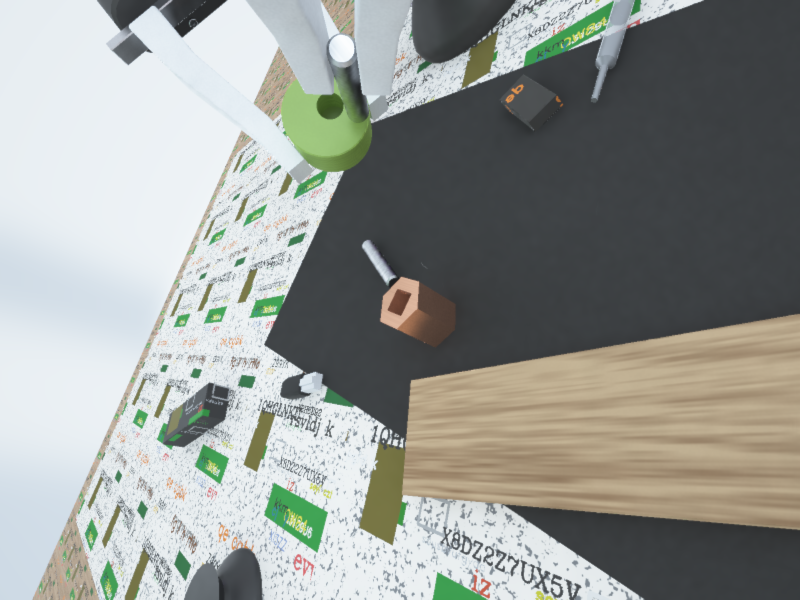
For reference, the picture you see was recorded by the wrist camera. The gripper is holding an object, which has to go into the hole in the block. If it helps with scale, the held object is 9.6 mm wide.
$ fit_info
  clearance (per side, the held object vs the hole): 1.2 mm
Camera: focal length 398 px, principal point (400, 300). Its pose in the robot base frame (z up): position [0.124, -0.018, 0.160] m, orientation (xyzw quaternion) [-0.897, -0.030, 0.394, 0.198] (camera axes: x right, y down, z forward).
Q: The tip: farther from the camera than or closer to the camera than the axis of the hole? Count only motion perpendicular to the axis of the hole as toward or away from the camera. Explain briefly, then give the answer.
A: Tip at (358, 112), hole at (329, 105)
Gap along the axis ≈ 3.3 mm
Pushed straight in, it lands at (358, 115)
Its miss has a component of 16.2 px closer to the camera
Scale that way ≈ 2.29 px/mm
Offset = 16.2 / 2.29 = 7.1 mm
Answer: closer
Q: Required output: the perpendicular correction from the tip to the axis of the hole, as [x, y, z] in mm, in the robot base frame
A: [-8.0, 0.9, 10.6]
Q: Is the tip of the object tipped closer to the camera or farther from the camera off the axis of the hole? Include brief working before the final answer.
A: If it were straight, the object would be seen about 24° from end-on
It's seen about 18° from end-on
Its rear end leans 24 - 18 = 6° closer to the camera, so its tip points farther from the camera
Answer: farther
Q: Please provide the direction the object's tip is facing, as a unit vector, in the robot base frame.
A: [-0.71, 0.45, -0.54]
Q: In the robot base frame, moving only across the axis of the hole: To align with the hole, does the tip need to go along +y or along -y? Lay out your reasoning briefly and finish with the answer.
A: Move right ≈ -11.3 mm, along [0.68, 0.44, -0.59]
Move farther from the camera ≈ 7.1 mm, along [-0.05, 0.83, 0.56]
y: -11.3 × 0.44 + 7.1 × 0.83 = 0.9 mm
Answer: +y
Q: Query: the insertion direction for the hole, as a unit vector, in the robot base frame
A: [-0.73, 0.35, -0.58]
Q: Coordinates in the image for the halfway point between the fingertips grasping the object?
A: (348, 75)
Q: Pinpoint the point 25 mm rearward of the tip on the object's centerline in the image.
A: (352, 90)
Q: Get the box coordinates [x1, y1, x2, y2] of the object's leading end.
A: [349, 103, 366, 121]
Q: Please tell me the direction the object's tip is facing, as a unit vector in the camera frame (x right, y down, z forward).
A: [-0.02, -0.14, 0.99]
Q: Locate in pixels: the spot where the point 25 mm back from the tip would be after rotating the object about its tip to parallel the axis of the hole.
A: (352, 82)
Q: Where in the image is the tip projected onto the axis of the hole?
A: (328, 102)
